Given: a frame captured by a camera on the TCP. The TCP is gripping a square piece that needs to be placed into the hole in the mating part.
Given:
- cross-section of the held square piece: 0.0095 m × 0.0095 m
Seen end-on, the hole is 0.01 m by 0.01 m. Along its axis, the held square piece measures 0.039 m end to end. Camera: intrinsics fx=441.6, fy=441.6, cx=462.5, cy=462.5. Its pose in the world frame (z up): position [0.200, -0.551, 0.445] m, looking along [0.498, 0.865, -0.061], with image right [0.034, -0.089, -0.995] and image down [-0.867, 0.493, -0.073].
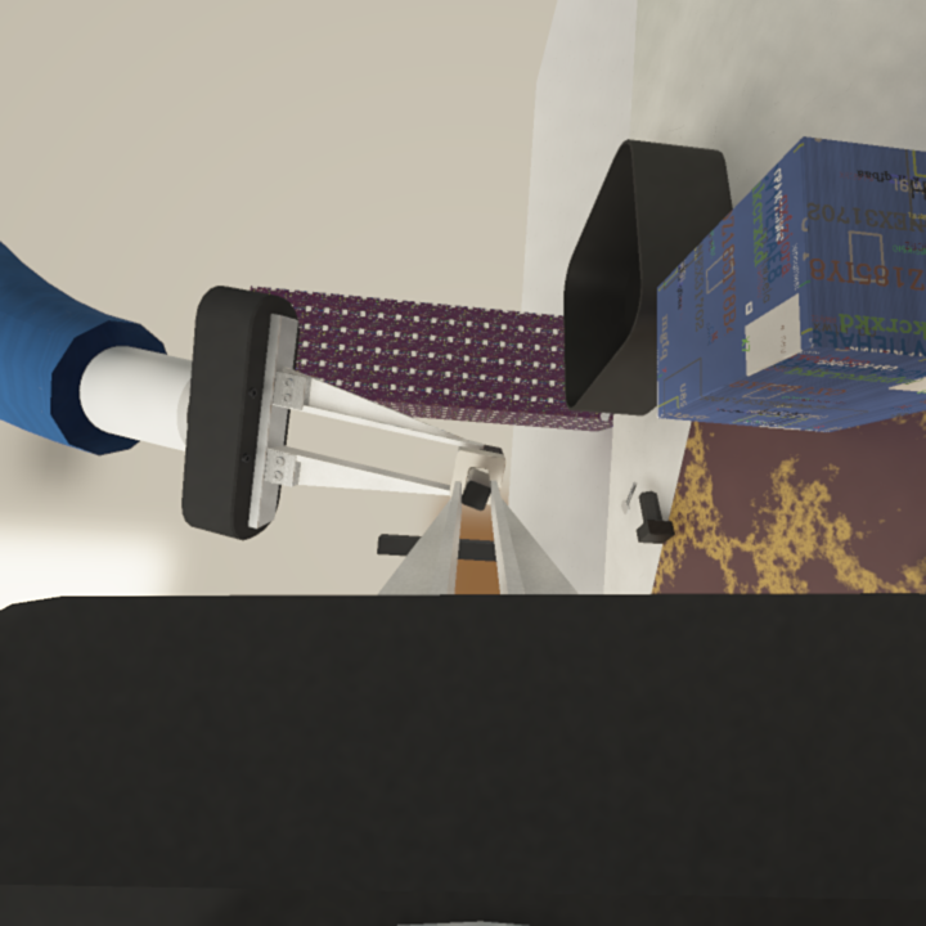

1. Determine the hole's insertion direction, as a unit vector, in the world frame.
[0.65, 0.76, -0.08]
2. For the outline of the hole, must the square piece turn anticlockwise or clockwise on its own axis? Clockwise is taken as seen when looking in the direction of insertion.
Anticlockwise
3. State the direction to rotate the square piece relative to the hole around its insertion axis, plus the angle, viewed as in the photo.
counterclockwise, 9.6°
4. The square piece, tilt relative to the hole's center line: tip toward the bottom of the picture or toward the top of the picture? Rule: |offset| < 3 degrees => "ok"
Down
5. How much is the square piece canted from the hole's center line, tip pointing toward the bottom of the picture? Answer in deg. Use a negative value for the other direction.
+4.6
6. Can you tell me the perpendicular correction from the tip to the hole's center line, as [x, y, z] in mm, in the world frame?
[-0.7, 0.6, -0.1]
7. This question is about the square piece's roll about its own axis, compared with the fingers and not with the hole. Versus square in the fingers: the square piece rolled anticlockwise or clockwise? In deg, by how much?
Clockwise, 21.7 degrees
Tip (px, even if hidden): (477, 480)
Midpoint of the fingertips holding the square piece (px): (476, 492)
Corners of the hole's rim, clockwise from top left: (469, 466), (489, 470), (485, 490), (465, 486)
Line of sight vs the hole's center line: 12.7 degrees
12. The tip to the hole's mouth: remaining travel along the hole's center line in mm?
Can't tell exactly from nearly end-on: about 5 to 27 mm. A look from the side would help.
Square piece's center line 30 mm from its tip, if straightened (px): (477, 497)
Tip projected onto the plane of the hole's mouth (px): (477, 476)
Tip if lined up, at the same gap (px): (477, 482)
